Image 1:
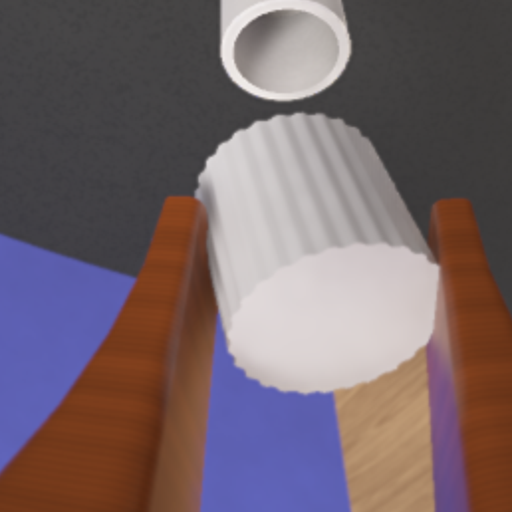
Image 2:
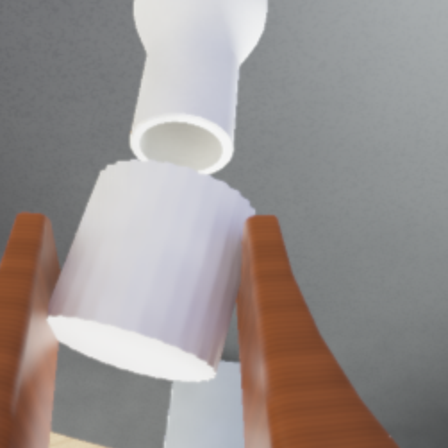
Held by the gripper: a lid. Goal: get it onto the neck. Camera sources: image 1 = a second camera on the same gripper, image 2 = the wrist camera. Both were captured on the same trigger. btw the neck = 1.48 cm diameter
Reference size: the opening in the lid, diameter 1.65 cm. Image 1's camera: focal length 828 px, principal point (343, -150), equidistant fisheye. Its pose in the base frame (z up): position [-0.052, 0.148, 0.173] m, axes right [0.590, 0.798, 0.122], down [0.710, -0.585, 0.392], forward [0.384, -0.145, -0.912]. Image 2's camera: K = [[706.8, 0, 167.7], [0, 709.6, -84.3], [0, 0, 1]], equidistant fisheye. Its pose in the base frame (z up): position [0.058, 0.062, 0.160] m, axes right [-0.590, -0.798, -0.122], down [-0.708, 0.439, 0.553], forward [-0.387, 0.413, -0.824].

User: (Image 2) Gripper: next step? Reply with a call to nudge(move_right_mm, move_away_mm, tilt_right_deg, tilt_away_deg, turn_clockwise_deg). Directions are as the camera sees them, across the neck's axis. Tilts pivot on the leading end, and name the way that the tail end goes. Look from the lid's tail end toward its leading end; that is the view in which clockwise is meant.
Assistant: nudge(-0.4, 7.6, 8, -7, 0)
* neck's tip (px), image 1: (286, 52)
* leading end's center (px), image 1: (289, 190)
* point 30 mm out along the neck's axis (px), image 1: (310, 258)
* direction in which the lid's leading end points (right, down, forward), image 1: [-0.27, -0.27, 0.92]
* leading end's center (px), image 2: (176, 203)
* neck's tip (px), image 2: (180, 148)
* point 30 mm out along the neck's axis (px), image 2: (152, 340)
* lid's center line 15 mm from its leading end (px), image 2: (140, 313)
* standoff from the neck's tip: 14.4 mm
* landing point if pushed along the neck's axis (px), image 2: (188, 115)
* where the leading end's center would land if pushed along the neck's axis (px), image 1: (281, 103)
